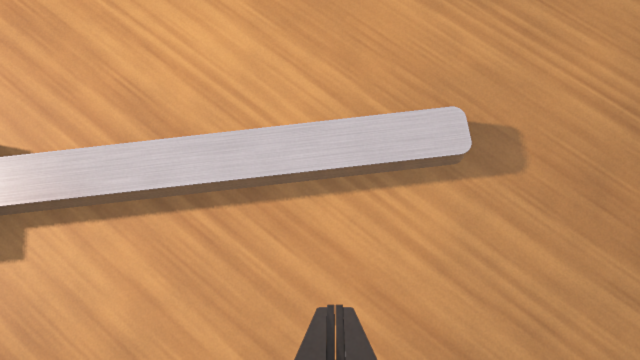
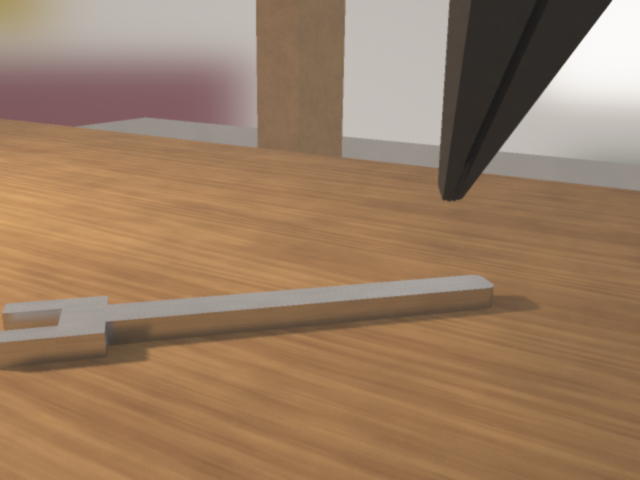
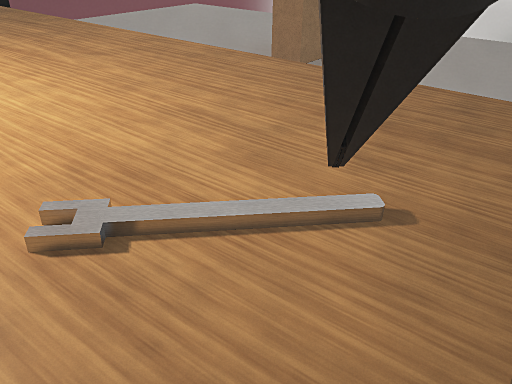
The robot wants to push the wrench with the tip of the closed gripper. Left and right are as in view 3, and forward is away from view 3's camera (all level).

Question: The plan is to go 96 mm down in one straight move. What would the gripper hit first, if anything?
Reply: The table
